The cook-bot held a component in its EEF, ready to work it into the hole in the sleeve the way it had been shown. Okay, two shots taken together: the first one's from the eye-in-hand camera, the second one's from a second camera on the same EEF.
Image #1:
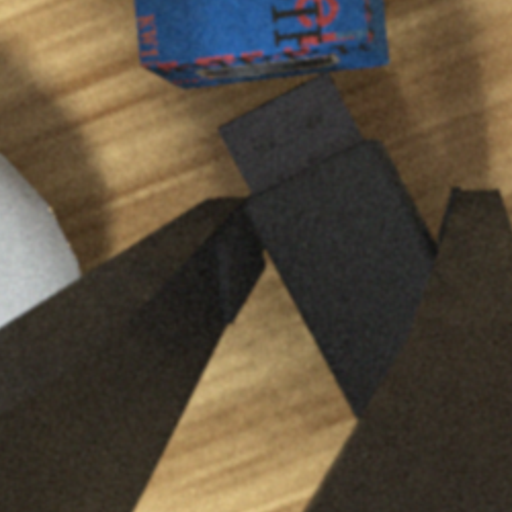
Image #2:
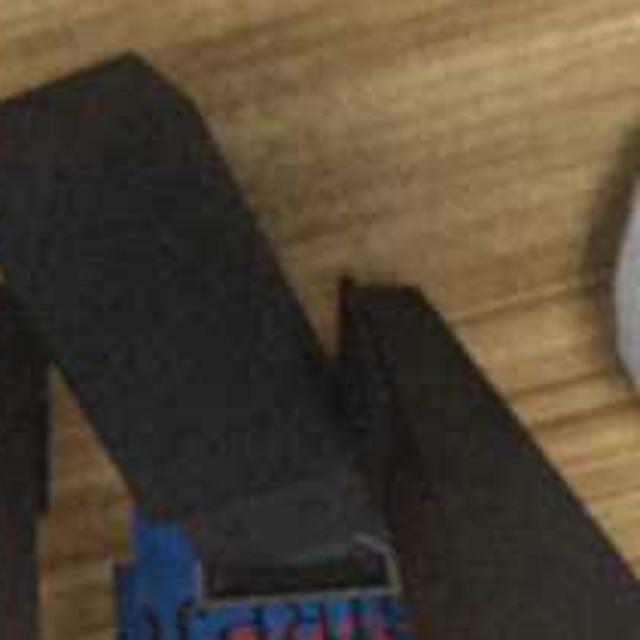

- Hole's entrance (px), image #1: (270, 67)
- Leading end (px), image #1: (274, 99)
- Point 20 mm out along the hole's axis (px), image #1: (288, 240)
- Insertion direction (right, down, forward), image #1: [-0.12, -0.99, 0.06]
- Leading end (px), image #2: (293, 536)
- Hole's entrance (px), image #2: (294, 568)
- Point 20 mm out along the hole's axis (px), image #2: (289, 392)
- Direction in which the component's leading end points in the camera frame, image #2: [0.43, 0.80, 0.41]
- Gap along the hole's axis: 4 mm
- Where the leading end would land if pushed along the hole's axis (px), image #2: (294, 568)
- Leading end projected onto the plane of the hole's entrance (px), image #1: (271, 67)
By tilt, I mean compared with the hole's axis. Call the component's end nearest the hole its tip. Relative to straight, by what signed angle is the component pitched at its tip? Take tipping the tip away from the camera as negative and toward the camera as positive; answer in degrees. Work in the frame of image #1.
+3.5°
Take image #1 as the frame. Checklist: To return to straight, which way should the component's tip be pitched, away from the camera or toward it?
The tip should be pitched 3.5° away from the camera.
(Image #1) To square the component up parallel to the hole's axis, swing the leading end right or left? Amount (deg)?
21.7 deg right
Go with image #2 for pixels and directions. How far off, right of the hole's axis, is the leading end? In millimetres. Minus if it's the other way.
0
